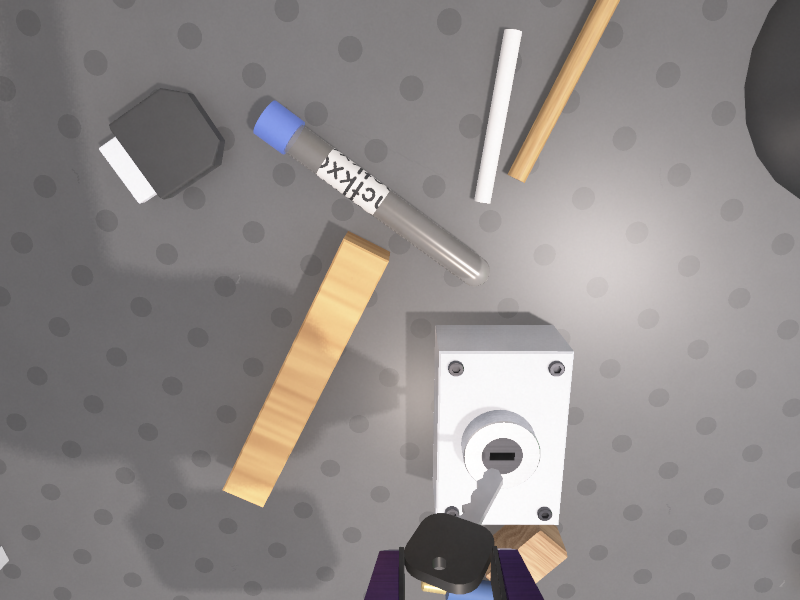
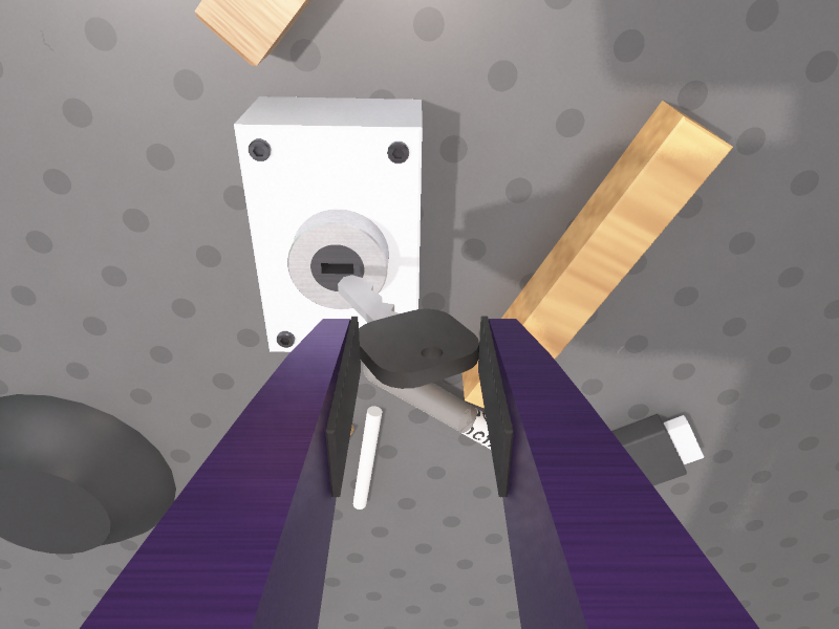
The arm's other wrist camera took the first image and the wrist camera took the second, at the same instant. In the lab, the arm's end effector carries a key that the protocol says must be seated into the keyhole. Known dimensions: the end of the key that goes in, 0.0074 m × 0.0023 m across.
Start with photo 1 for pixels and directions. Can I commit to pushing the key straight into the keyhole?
No. Swing the key's tail end 29° right, pivoting on its tip. Move the key 4 mm right. Then slide it straight in.
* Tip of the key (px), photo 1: (494, 471)
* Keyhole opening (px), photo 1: (502, 456)
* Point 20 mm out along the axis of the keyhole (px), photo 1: (513, 494)
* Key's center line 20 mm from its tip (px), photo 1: (470, 514)
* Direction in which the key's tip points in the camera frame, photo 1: [0.48, -0.35, 0.81]
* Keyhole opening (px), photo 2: (337, 268)
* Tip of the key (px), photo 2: (348, 280)
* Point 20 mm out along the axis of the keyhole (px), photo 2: (327, 313)
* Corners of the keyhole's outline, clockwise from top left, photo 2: (320, 263), (353, 263), (353, 274), (321, 273)
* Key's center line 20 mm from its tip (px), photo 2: (383, 314)
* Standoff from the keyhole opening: 7 mm
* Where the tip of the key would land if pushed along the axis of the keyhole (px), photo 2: (351, 265)
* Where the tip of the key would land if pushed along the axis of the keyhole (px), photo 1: (491, 458)
